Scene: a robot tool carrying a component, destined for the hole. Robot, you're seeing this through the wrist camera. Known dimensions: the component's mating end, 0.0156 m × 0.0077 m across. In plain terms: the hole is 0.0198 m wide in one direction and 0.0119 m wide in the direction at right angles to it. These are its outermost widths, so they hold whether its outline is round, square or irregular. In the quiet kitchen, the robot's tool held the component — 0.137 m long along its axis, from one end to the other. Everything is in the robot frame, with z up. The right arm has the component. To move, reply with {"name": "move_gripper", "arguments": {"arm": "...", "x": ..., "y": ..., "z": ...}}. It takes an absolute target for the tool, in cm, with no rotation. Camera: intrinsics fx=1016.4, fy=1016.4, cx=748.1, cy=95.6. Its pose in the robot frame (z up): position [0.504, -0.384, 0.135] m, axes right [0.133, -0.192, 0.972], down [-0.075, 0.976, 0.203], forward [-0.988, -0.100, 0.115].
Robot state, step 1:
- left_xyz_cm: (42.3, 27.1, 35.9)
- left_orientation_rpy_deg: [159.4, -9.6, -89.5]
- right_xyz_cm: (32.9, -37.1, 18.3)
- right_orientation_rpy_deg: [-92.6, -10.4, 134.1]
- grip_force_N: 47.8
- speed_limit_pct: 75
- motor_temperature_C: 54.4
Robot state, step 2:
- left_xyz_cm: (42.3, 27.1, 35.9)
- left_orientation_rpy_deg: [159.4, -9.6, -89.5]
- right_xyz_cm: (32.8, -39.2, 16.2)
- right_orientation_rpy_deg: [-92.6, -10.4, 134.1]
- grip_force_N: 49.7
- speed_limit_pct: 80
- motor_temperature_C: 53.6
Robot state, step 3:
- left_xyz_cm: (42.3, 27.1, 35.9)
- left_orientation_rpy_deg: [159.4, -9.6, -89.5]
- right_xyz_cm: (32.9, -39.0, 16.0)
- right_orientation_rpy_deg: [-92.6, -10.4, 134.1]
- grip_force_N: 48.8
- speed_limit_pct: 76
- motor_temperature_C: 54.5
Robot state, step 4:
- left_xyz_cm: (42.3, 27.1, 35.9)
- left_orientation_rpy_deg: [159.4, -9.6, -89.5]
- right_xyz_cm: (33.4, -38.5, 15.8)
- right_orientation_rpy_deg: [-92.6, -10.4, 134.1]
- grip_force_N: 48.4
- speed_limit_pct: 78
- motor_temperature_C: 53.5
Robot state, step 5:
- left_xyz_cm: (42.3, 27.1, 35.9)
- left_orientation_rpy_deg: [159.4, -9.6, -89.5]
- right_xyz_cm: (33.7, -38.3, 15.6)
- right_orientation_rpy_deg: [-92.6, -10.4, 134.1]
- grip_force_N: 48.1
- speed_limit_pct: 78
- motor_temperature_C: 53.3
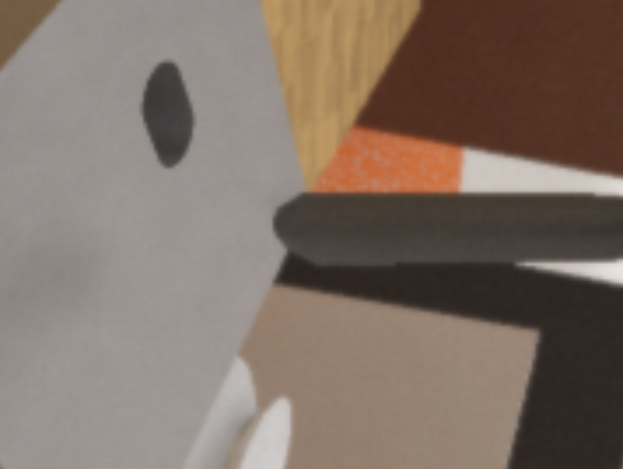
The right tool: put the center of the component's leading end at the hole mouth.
{"name": "move_gripper", "arguments": {"arm": "right", "x": 32.9, "y": -39.7, "z": 13.2}}

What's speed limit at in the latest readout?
78%
